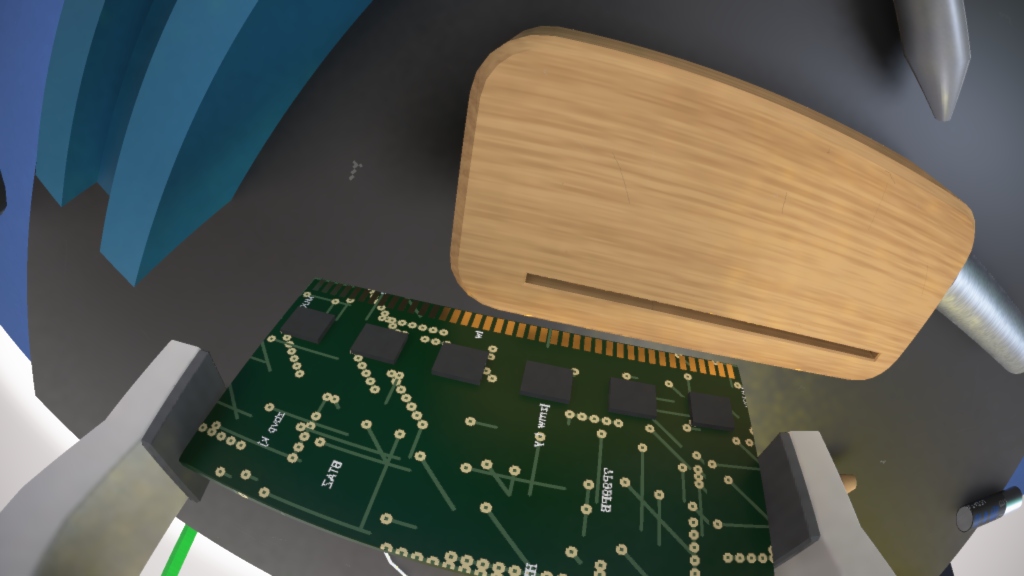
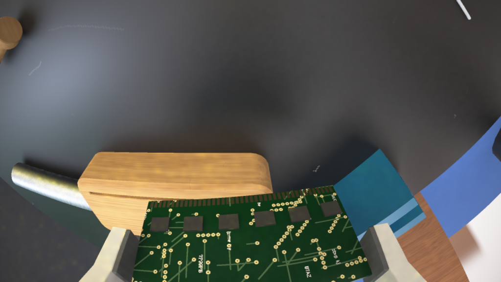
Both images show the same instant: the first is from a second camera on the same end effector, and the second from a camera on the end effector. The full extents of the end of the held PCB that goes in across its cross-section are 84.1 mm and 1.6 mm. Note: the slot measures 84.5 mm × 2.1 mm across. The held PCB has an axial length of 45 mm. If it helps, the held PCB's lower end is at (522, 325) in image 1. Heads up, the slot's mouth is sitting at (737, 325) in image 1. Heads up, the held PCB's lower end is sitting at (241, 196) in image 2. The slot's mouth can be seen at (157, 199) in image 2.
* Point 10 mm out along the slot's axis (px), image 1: (750, 362)
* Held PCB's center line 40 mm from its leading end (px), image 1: (468, 533)
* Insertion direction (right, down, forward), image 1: [0.13, -0.60, 0.79]
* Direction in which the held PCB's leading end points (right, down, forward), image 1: [0.18, -0.59, 0.79]
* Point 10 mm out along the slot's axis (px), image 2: (152, 215)
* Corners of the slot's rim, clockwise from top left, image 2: (91, 192), (240, 200), (240, 202), (92, 194)
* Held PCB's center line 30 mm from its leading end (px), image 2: (248, 260)
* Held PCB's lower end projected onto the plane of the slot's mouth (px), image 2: (241, 190)
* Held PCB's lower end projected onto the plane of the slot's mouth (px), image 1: (524, 312)
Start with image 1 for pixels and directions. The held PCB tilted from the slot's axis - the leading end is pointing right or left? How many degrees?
Right, 2.9 degrees
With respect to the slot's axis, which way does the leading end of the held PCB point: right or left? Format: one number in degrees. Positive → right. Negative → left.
2.9
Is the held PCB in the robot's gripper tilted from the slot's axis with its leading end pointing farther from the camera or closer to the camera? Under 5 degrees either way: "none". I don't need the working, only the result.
none
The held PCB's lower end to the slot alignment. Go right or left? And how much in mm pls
Right, 40.4 mm
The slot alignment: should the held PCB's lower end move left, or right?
Right
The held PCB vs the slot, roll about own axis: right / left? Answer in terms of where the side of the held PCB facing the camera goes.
Left
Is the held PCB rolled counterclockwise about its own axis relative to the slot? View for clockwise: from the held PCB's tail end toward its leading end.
Yes
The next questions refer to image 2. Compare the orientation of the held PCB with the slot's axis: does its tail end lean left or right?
Right
